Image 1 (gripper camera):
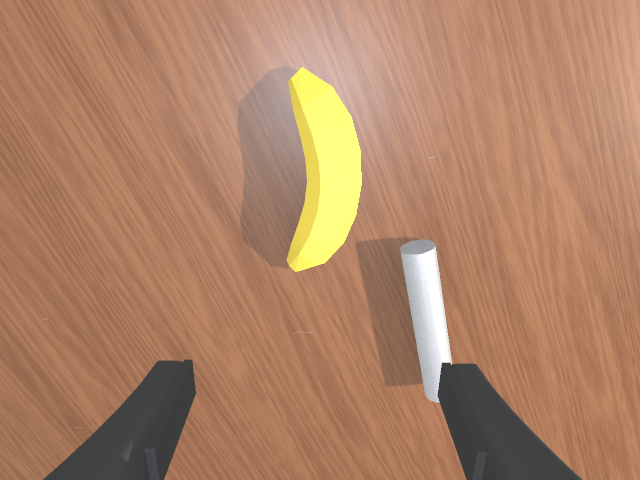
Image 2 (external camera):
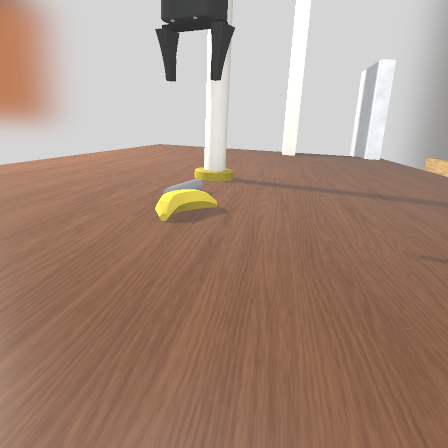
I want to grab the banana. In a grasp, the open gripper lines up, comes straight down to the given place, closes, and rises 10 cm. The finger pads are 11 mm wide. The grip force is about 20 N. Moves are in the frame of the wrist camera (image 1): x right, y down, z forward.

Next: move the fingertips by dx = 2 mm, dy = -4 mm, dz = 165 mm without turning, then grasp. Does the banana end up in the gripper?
No.

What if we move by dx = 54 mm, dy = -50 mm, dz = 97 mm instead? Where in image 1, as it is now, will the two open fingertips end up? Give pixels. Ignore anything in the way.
(366, 207) and (500, 209)

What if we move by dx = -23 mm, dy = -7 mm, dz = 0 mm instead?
(105, 350) and (350, 353)

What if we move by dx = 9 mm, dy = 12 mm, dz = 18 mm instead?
(240, 398) and (452, 400)

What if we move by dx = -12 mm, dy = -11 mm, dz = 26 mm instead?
(180, 316) and (379, 318)
